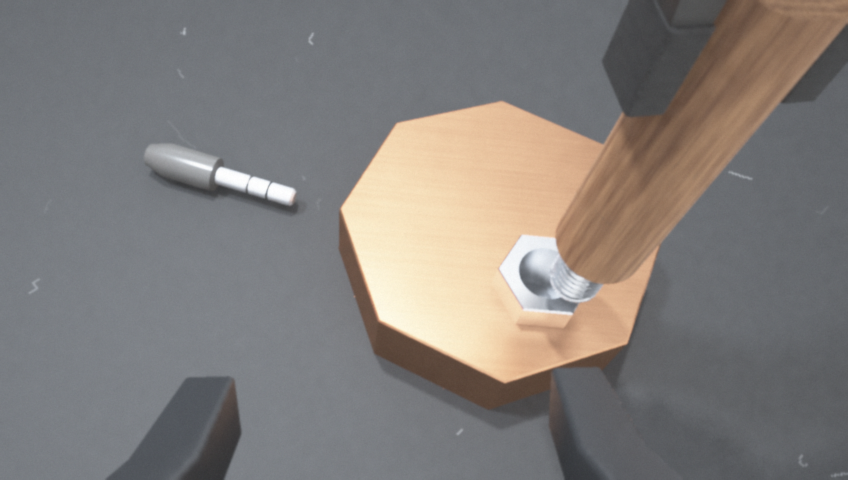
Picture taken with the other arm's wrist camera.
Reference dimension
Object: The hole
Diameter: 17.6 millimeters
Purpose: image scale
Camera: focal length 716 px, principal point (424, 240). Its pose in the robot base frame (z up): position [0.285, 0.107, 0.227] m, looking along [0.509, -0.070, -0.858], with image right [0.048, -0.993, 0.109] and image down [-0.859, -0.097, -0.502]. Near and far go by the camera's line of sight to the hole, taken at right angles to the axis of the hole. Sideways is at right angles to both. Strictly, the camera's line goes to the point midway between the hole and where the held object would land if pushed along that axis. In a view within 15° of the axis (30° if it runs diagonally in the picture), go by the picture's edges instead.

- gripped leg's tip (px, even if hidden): (573, 279)
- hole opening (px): (546, 272)
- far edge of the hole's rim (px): (558, 252)
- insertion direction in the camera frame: [-0.11, 0.50, 0.86]
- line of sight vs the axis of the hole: 32°
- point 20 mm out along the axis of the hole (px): (564, 240)
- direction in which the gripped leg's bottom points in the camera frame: [-0.12, 0.47, 0.87]
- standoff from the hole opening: 3.5 mm
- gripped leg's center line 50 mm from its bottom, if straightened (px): (633, 185)
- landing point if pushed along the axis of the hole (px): (570, 284)

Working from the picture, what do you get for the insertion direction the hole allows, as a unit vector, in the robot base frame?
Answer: [0.00, 0.00, -1.00]

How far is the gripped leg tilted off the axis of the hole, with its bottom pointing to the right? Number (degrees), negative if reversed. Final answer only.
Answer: -1

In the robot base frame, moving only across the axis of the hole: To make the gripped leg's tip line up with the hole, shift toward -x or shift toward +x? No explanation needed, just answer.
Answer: +x

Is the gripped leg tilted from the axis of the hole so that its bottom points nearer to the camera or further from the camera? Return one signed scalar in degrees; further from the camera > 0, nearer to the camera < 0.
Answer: 1

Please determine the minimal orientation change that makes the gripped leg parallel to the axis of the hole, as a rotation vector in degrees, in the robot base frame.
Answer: [-1, 2, 0]

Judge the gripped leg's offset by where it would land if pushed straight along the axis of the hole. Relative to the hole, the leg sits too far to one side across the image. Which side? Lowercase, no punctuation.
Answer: right

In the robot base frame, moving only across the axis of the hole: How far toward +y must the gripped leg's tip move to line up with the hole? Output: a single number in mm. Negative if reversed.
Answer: 7.3
